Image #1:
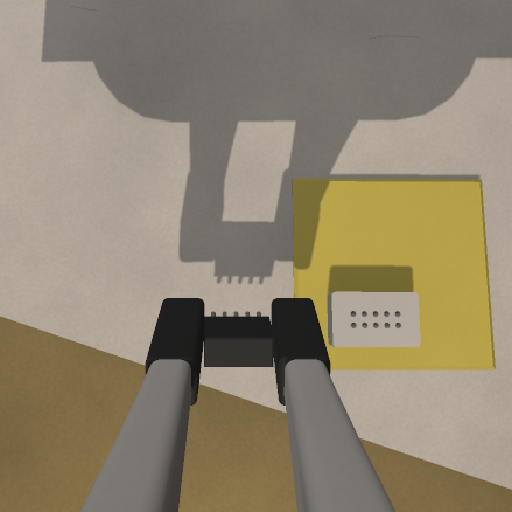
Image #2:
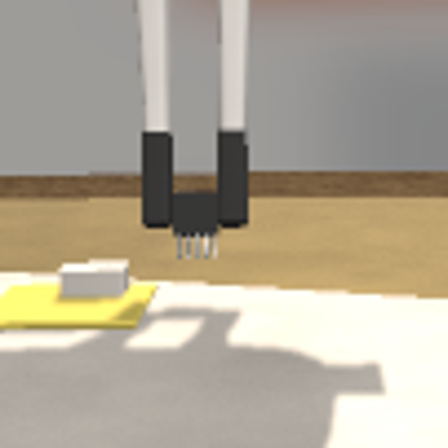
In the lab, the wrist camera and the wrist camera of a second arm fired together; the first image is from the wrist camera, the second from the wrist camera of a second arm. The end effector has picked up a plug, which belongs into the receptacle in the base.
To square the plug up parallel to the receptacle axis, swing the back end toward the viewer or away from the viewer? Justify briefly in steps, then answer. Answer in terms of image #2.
If it were straight, the plug would be seen about 77° from end-on
It's seen about 97° from end-on
Its back end leans 97 - 77 = 20° away from the viewer, so its tip points toward the viewer
Answer: toward
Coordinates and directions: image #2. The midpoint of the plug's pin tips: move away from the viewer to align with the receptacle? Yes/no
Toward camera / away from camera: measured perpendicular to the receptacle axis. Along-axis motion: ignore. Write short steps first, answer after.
Tip at (197, 257), receptacle at (94, 266)
Gap along the axis ≈ 2.1 mm
Pushed straight in, it lands at (197, 264)
Its miss has a component of 3.5 px toward the viewer
Scale that way ≈ 0.72 px/mm
Offset = 3.5 / 0.72 = 4.9 mm
Answer: yes
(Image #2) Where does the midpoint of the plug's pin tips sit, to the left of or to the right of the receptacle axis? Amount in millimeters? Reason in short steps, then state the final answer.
Tip at (197, 257), receptacle at (94, 266)
Gap along the axis ≈ 2.1 mm
Pushed straight in, it lands at (197, 264)
Its miss has a component of 103.6 px to the right
Scale that way ≈ 3.29 px/mm
Offset = 103.6 / 3.29 = 31.5 mm
Answer: 31.5 mm right
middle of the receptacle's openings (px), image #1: (375, 319)
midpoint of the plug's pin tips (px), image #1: (235, 318)
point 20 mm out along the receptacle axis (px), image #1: (396, 318)
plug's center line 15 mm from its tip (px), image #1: (238, 343)
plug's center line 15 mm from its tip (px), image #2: (195, 209)
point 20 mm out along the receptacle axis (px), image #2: (89, 203)
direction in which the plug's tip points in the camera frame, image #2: [0.01, 0.99, -0.11]
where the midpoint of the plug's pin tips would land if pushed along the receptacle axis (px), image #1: (235, 319)
